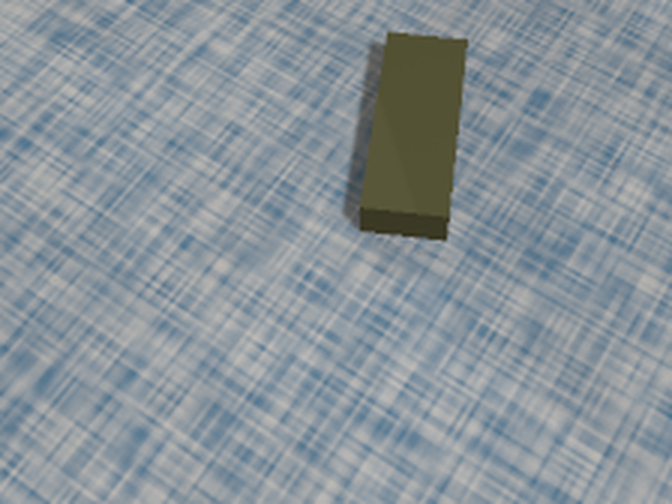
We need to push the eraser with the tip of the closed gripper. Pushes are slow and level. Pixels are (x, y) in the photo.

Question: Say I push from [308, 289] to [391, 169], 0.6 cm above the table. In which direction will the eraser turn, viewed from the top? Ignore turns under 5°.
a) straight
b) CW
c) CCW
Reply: a
